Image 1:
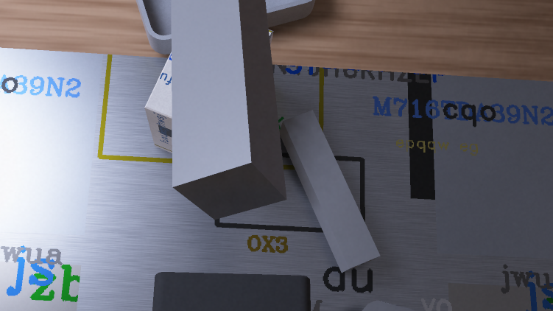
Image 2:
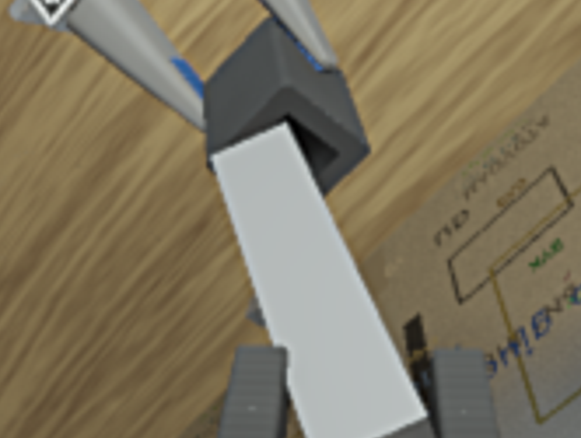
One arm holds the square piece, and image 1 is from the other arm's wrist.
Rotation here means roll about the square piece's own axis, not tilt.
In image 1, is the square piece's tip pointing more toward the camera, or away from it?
toward
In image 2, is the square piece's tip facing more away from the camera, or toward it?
away
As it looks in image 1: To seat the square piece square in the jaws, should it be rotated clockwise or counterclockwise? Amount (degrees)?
counterclockwise, 18°
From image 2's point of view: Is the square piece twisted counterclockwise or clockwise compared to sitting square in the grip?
counterclockwise
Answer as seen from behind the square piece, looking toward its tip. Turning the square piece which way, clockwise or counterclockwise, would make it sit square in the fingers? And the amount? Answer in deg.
clockwise, 18°
